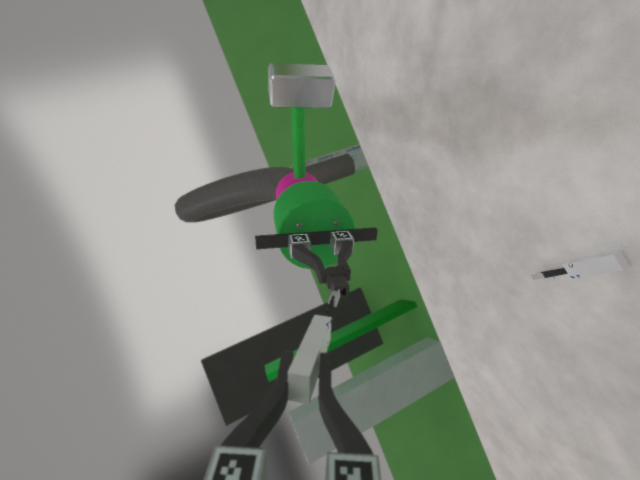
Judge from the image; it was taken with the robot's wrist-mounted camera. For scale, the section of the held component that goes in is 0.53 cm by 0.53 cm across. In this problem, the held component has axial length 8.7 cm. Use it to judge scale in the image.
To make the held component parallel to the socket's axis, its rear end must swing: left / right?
right
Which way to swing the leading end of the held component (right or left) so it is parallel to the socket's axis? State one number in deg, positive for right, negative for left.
-19
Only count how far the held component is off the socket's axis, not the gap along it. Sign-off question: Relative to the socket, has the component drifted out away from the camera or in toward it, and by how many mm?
In toward the camera, 2.9 mm
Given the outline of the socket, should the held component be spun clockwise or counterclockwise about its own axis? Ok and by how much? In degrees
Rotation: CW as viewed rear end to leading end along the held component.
Unclear from this view: somewhere between 24° clockwise and 15° counterclockwise. I'd look again from closer, or from another side.
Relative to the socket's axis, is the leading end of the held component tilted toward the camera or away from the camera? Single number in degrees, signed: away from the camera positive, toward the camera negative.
19
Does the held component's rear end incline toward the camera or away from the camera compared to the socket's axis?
toward
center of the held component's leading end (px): (336, 292)
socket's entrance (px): (341, 292)
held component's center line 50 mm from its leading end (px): (319, 335)
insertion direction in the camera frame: [-0.20, -0.46, 0.86]
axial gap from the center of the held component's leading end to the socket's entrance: 1.4 mm
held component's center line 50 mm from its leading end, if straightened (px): (359, 349)
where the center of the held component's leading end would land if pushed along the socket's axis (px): (335, 291)
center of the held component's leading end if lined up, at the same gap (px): (342, 293)
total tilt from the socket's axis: 27°
